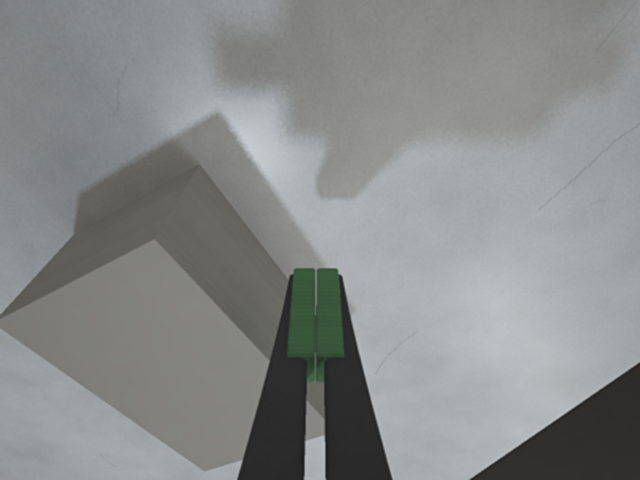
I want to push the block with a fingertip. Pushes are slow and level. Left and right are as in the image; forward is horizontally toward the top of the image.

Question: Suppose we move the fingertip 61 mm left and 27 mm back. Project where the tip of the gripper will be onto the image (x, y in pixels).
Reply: (133, 344)

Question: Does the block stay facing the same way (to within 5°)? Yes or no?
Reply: No

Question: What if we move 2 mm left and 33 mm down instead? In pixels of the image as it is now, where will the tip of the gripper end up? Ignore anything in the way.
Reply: (311, 222)
